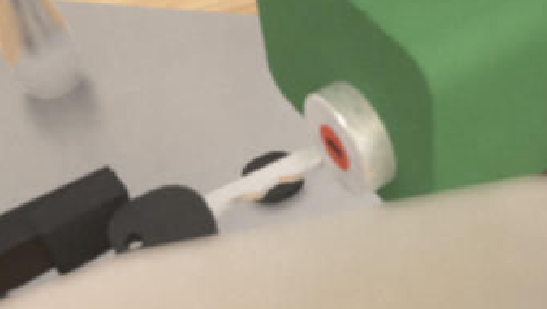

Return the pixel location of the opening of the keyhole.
[334, 147]

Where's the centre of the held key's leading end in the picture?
[319, 156]

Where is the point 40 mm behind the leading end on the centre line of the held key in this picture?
[152, 236]

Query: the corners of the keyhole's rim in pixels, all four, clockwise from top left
[326, 135], [341, 151], [342, 159], [327, 143]

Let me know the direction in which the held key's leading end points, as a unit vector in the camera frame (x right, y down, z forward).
[0.81, -0.40, 0.42]

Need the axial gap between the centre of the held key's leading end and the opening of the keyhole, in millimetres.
4.2 mm

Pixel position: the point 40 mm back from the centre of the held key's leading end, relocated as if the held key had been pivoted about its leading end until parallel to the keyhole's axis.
[157, 244]

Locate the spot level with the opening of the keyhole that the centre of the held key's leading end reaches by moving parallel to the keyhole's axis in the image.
[334, 147]

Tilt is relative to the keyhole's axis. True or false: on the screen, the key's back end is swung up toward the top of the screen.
True

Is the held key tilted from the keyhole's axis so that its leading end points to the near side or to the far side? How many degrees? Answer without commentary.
Near side, 2°

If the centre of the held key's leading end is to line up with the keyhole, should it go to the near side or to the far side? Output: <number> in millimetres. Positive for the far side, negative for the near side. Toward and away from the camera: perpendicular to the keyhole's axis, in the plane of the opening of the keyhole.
0.0

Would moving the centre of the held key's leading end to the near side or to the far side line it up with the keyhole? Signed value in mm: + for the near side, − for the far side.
0.0

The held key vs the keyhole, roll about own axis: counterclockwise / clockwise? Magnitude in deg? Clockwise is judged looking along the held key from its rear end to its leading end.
Can't tell exactly from this view: probably between 26° clockwise and 3° counterclockwise. A closer look or another angle would help.
